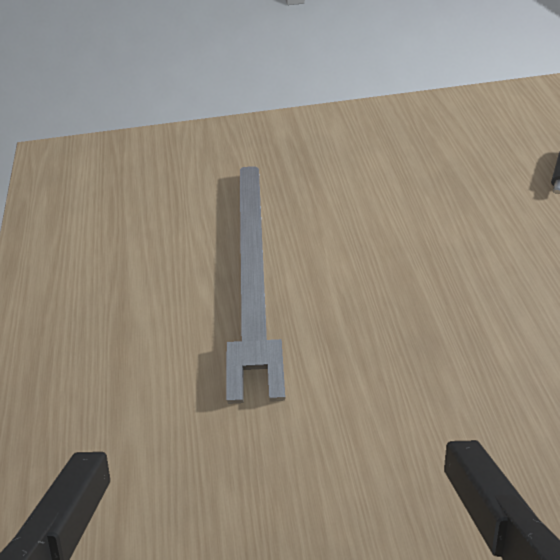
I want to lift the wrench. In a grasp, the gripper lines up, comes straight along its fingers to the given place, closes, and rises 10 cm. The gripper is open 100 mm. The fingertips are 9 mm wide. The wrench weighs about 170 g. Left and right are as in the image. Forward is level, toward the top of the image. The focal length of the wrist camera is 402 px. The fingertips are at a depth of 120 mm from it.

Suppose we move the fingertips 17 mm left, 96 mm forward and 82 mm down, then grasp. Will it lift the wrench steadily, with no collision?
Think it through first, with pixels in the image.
Open fingertips: (164, 302) and (333, 298)
Their height above the table: 7 mm
Way in: clear.
The fingers overlap it by 6 mm from their tips.
Width at the pads: 13 mm
Once gripped, the pads press on it head-on.
Weight: about 170 g
Center of mass: (252, 277)
The pads can hold that.
Answer: Yes.

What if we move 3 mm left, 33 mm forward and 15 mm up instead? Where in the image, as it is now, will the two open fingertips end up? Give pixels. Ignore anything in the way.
(104, 342) and (429, 334)

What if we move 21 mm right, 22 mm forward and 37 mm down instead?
(205, 416) and (451, 409)
